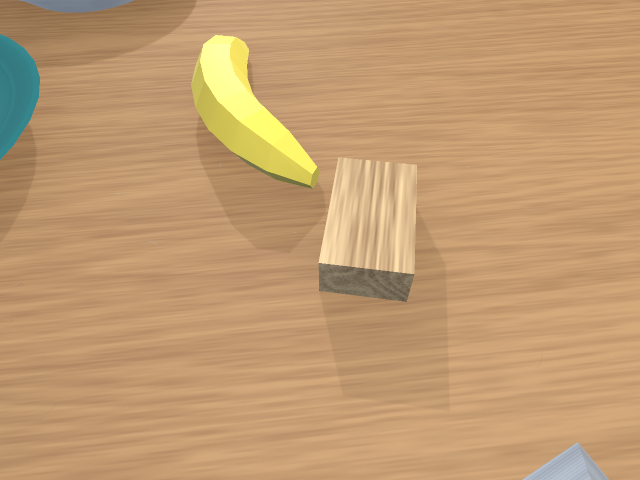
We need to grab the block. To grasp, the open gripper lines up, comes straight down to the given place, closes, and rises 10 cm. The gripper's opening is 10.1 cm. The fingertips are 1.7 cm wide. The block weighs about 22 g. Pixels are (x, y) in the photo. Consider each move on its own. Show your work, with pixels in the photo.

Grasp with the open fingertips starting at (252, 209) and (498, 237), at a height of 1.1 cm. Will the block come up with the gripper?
Way in: clear.
The fingers overlap it by 0.8 cm from their tips.
Width at the pads: 3.3 cm
Once gripped, the pads press on it head-on.
Weight: about 22 g
Center of mass: (370, 224), 0.0 cm horizontally from the middle of where it's gripped
The pads can hold that.
Answer: Yes.

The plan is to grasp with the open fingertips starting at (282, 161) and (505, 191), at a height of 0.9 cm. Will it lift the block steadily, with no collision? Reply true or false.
Way in: a finger hits the banana at (273, 125).
Answer: false
